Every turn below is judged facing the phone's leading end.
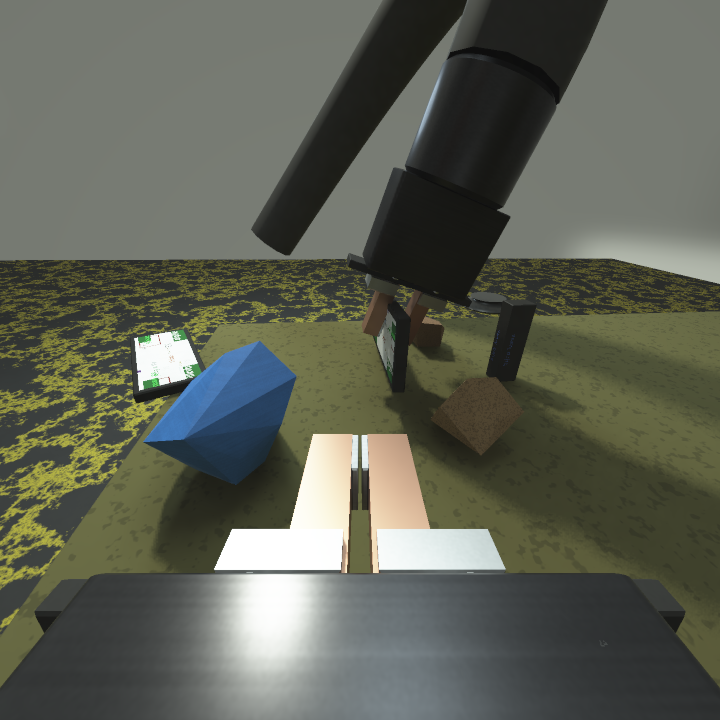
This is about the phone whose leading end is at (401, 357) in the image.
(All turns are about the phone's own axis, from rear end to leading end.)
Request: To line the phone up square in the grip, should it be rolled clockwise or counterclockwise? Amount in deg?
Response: 18 deg clockwise
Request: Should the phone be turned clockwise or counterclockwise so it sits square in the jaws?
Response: Clockwise
